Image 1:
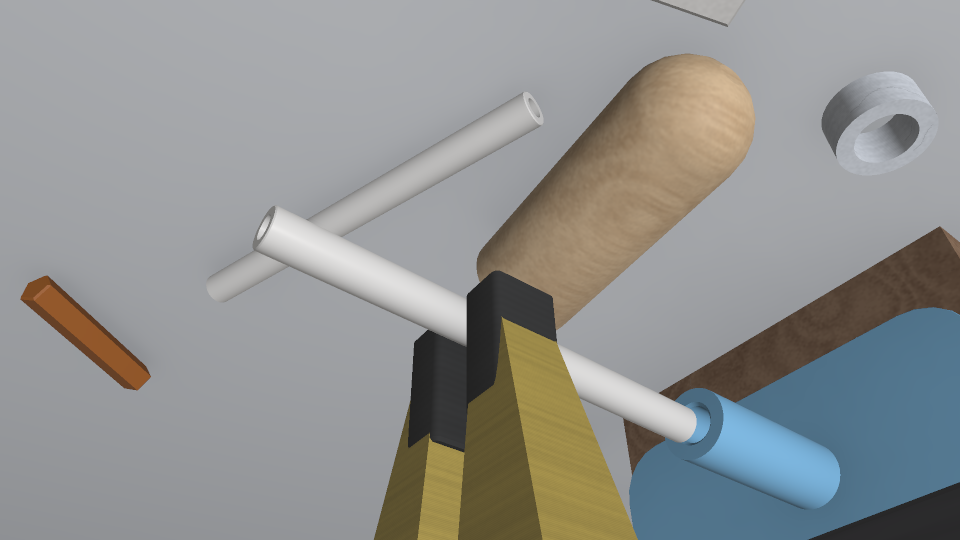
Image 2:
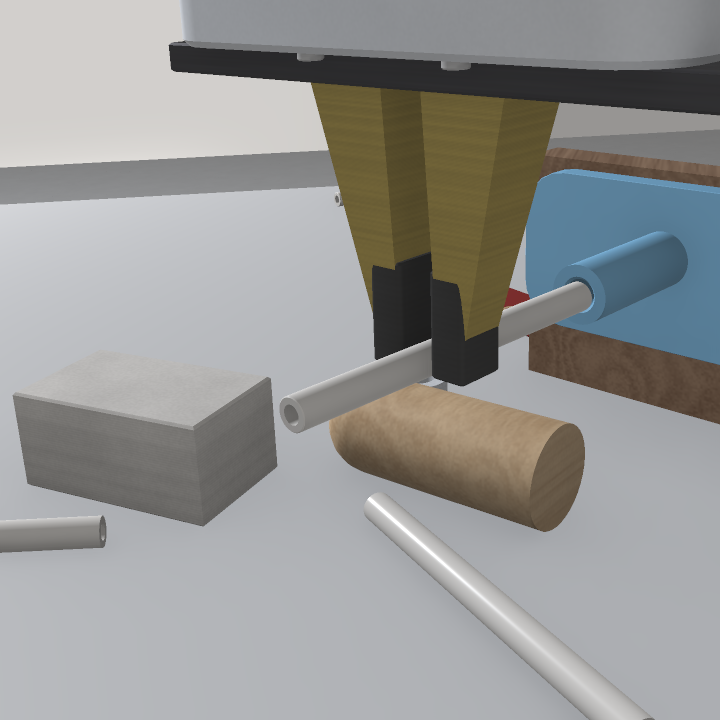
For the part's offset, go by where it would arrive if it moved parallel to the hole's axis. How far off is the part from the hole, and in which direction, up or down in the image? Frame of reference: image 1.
1.1 mm down
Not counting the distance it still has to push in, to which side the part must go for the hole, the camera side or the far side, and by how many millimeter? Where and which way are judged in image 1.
To the camera side, 0.7 mm.
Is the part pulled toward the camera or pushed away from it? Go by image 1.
pushed
